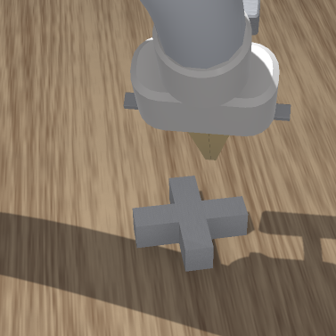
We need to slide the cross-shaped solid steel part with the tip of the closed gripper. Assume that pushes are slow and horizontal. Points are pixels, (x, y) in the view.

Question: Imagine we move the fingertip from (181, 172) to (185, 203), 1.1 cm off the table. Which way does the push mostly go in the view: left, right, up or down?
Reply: down

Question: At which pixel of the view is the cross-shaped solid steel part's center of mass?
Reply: (190, 221)

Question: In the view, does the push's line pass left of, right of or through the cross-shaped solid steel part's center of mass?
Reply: Through it

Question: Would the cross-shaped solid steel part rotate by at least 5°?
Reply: No.
